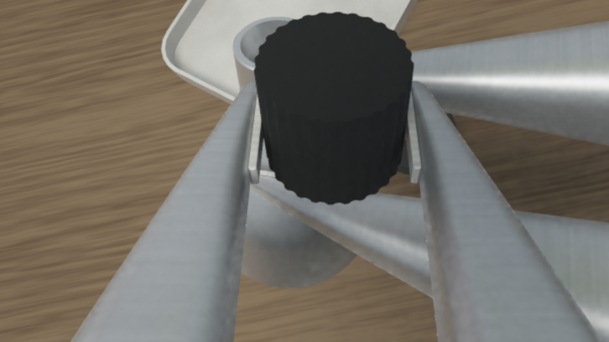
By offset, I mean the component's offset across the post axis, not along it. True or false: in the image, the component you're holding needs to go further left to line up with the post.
True
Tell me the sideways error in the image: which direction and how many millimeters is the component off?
Right, 9.6 mm
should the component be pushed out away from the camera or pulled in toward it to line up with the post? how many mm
pushed out away from the camera, 27.8 mm
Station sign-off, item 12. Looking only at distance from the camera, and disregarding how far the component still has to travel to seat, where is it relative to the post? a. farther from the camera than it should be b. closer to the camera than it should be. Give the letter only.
b
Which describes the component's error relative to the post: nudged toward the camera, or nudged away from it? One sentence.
It's nudged toward the camera.
